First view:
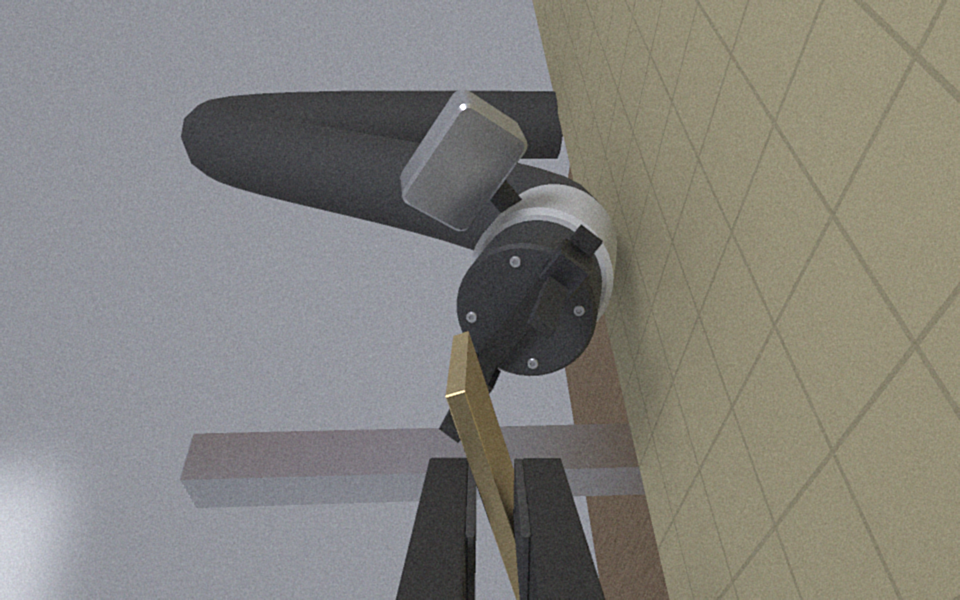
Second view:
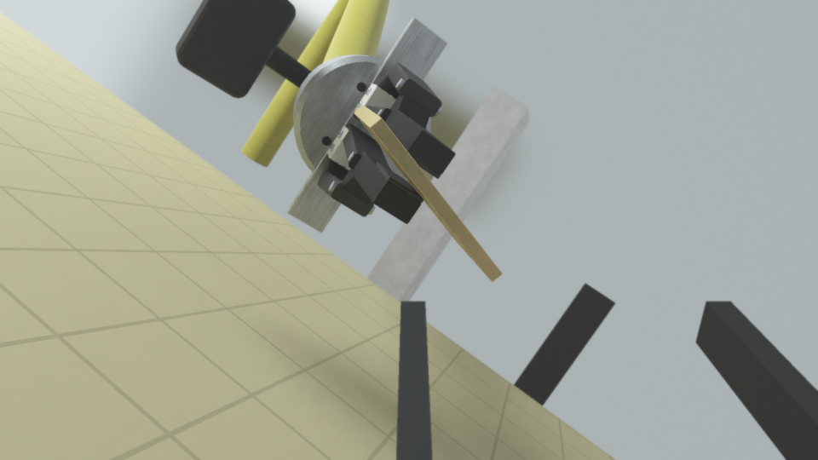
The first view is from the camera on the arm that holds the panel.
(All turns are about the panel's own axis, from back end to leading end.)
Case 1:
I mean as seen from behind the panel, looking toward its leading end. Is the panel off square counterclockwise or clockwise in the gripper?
counterclockwise

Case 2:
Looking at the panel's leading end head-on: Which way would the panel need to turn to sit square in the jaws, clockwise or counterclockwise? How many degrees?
counterclockwise, 17°

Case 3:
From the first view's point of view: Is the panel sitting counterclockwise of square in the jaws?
yes

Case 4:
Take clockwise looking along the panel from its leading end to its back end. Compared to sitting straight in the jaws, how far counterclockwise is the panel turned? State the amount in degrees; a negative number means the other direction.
-17
